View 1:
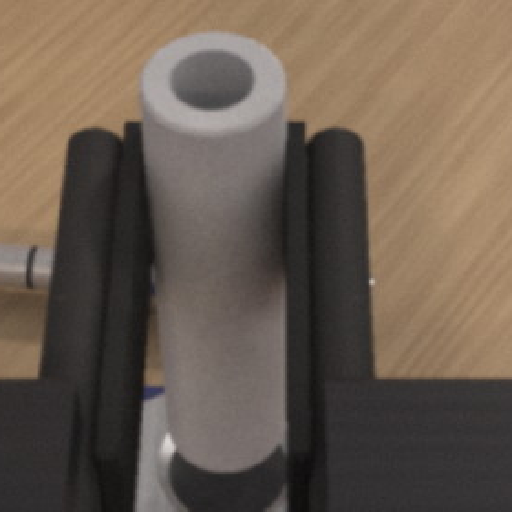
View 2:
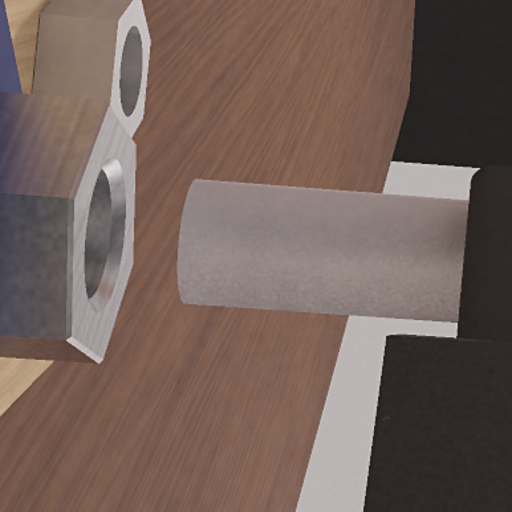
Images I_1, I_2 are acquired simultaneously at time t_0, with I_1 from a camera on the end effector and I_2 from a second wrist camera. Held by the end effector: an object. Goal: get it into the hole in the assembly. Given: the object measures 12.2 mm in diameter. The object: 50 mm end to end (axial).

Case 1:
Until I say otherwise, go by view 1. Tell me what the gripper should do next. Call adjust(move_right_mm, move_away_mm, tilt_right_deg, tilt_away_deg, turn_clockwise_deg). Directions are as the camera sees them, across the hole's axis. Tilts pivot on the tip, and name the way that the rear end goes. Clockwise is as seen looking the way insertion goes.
adjust(0.0, 0.0, 0, 0, 0)
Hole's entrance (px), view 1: (227,463)
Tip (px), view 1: (226,420)
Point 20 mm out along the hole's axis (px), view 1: (223,352)
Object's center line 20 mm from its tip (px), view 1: (221,302)
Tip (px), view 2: (191,241)
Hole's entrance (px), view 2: (106,234)
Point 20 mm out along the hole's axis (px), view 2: (314,250)
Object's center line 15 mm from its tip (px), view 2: (346,252)
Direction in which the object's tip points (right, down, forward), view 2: [-0.99, -0.08, -0.08]
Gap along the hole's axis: 8.1 mm
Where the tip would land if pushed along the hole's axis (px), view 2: (106,234)
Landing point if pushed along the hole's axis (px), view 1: (228,463)
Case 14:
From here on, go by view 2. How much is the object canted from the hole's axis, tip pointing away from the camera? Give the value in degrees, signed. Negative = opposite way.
0
